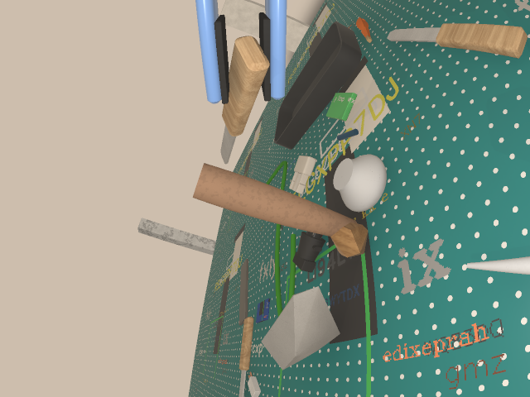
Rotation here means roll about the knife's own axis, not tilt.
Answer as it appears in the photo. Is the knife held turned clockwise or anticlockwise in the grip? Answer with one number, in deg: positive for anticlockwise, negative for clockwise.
20.1
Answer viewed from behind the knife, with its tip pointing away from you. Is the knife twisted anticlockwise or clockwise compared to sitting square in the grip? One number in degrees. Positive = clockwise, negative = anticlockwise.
-20.1
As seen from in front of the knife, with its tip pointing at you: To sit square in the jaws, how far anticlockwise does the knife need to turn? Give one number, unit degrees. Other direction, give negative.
20.1
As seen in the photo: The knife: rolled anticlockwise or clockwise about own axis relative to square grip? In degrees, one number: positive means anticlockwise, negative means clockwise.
20.1
